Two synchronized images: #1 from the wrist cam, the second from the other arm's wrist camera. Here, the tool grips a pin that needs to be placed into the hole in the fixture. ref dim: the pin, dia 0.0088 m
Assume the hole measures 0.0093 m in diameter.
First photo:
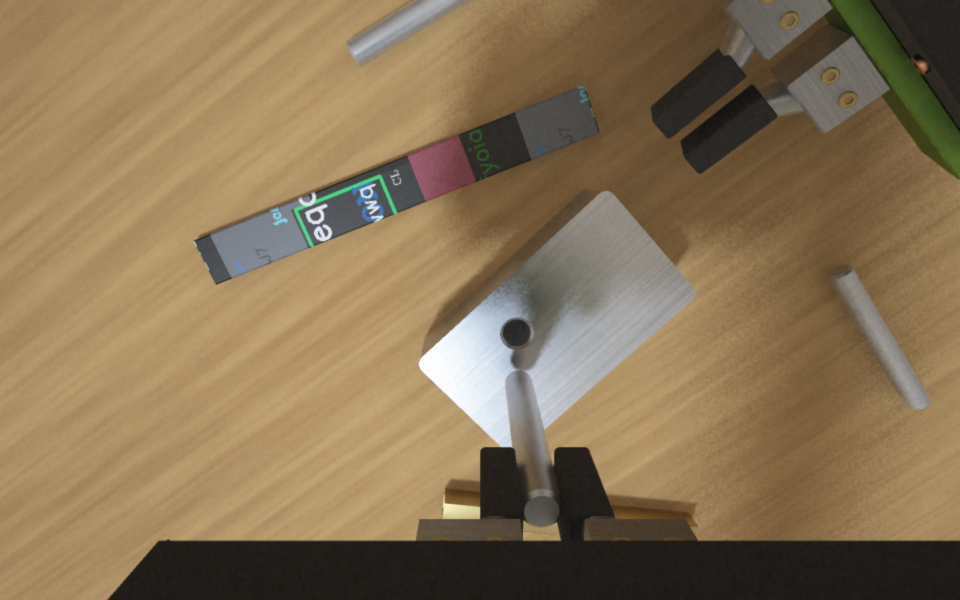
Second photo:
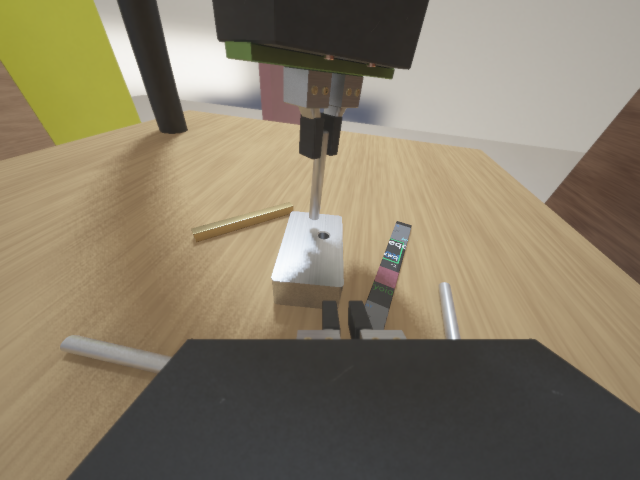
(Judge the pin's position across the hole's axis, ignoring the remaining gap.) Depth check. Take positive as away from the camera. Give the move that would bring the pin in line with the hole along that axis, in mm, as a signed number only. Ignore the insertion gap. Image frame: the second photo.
-9.6
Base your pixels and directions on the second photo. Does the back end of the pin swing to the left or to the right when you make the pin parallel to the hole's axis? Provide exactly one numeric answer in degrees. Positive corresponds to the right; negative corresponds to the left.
-1
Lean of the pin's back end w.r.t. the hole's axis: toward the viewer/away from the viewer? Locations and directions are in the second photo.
Away
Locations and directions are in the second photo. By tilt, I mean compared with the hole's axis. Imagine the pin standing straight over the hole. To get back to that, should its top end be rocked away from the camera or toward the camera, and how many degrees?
Toward the camera, 3 degrees.
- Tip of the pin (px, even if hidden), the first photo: [518, 382]
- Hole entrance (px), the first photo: [517, 333]
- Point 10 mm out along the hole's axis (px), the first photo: [520, 342]
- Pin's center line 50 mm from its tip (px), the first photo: [533, 465]
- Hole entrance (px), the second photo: [323, 234]
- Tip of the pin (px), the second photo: [313, 218]
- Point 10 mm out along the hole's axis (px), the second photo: [324, 225]
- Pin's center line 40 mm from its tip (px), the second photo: [318, 171]
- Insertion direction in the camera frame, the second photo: [-0.08, 0.77, 0.64]
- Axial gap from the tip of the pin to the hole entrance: 9.3 mm
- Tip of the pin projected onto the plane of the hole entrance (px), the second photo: [313, 227]
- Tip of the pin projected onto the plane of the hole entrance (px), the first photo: [515, 372]
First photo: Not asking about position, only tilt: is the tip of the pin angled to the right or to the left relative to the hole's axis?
Right
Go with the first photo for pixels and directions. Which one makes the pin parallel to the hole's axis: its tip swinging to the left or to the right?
Left
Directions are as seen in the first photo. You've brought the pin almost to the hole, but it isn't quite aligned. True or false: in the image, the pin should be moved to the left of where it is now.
False
